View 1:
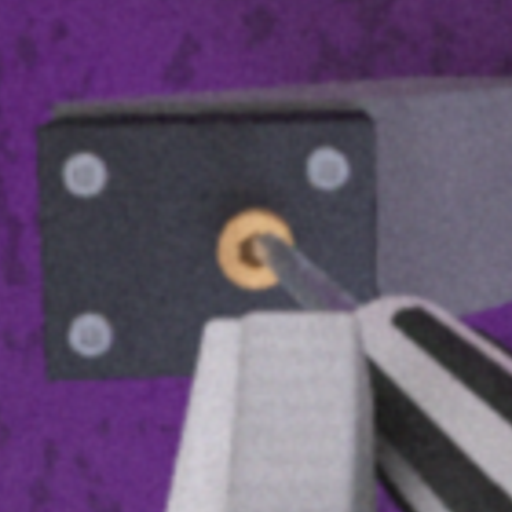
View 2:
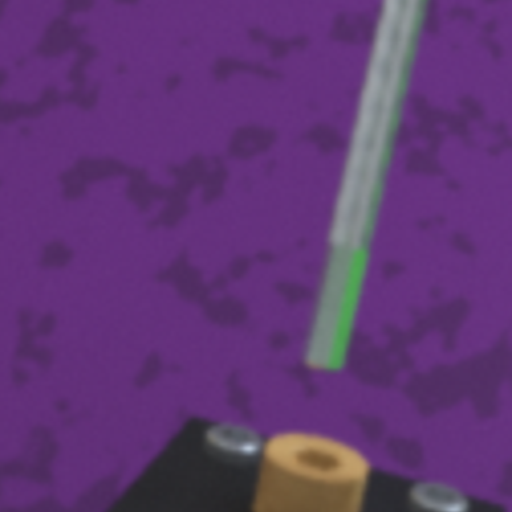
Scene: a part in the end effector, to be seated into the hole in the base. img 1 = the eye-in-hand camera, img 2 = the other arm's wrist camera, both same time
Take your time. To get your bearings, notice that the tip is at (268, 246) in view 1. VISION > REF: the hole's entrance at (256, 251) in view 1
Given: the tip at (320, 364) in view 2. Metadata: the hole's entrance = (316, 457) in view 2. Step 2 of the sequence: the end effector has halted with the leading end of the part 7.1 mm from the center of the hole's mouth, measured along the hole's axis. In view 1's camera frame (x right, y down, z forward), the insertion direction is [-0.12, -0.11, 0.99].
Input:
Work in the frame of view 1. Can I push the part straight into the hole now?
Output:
Not yet. Swing the part's tail end 9 deg left, pivoting on its tip. Shift the part 1.5 mm left and 1.5 mm down in the image. Then push it straight in.
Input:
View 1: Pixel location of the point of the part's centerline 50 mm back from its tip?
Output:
(354, 328)
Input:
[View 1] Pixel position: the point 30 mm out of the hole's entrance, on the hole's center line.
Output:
(250, 293)
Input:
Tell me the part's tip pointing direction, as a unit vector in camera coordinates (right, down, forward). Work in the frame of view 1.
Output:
[-0.26, -0.11, 0.96]
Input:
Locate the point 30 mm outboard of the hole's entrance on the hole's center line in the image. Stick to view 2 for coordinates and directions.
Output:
(389, 99)
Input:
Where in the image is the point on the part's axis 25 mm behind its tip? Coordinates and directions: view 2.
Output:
(390, 63)
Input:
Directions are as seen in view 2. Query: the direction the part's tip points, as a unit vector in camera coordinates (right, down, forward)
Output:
[-0.23, 0.97, 0.01]
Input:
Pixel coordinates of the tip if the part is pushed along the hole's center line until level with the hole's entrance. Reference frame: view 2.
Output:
(304, 446)
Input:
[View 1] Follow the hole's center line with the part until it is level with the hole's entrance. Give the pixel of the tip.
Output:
(268, 238)
